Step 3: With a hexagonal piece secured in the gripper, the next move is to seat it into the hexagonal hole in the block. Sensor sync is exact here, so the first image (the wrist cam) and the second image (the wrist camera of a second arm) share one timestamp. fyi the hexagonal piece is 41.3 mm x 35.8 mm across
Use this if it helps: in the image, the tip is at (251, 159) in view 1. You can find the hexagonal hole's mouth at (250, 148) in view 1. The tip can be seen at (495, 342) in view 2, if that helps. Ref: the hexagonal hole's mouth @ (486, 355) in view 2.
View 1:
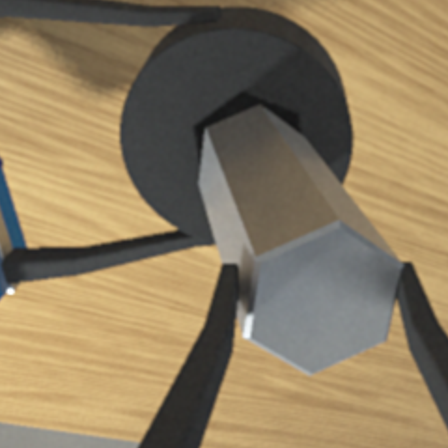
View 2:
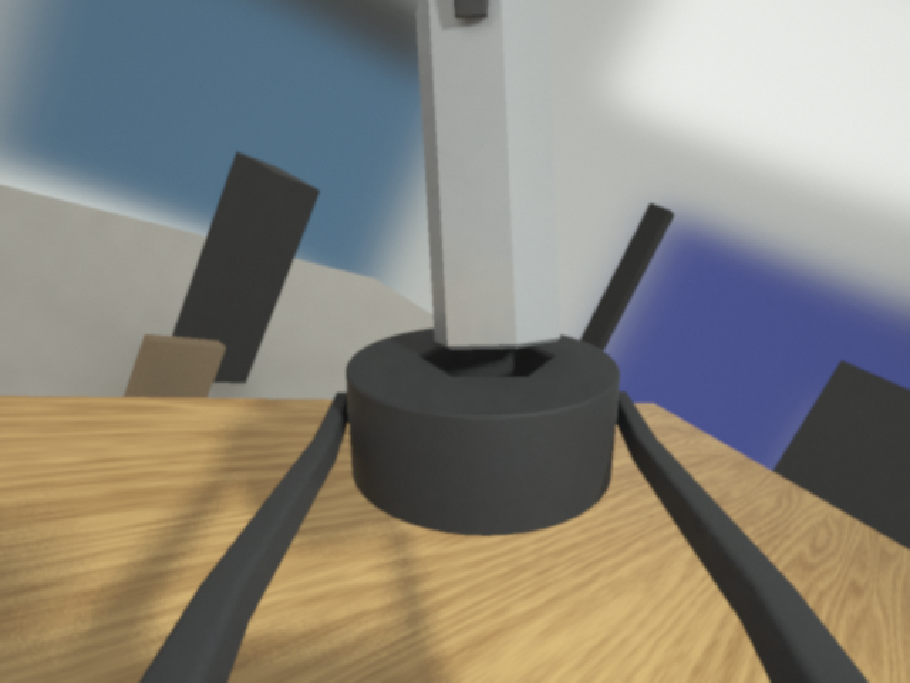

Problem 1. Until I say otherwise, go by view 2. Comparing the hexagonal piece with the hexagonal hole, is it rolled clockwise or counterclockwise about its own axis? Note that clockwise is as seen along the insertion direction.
Clockwise
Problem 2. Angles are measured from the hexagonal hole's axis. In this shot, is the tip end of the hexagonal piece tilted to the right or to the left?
It's tilted to the right.
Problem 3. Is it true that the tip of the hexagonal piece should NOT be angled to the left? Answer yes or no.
no
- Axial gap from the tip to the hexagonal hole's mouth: 4.3 mm
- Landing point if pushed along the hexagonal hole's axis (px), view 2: (495, 355)
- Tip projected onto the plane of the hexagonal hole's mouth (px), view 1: (251, 155)
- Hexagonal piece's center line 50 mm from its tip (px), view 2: (488, 184)
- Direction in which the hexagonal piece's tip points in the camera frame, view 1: [-0.22, -0.37, 0.90]
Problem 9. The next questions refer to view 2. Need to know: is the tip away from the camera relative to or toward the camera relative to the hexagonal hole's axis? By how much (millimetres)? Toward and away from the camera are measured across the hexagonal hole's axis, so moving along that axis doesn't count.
Away, 0.3 mm
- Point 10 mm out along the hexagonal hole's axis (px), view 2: (487, 325)
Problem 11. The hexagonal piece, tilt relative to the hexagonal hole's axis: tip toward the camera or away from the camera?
Toward
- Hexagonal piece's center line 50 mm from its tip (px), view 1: (278, 212)
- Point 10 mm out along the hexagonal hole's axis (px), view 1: (249, 158)
